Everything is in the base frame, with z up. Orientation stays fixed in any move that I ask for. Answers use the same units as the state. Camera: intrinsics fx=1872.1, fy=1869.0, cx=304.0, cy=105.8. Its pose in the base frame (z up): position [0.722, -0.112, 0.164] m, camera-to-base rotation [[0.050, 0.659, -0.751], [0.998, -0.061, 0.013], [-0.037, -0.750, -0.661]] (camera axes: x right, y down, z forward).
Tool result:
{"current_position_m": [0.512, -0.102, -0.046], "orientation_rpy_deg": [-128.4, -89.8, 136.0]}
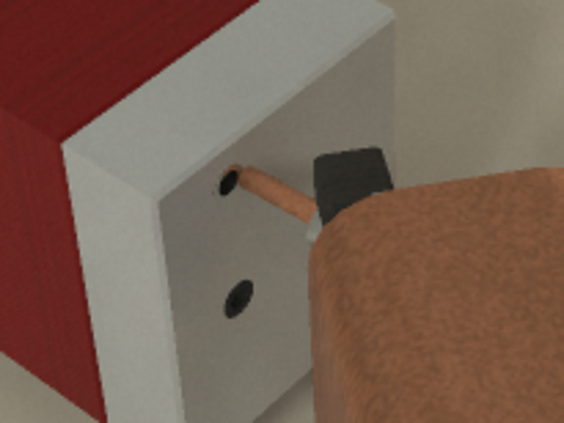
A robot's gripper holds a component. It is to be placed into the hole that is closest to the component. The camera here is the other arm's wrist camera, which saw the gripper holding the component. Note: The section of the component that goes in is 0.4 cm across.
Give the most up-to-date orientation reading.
[-128.4, -89.8, 136.0]
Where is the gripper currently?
[0.512, -0.102, -0.046]
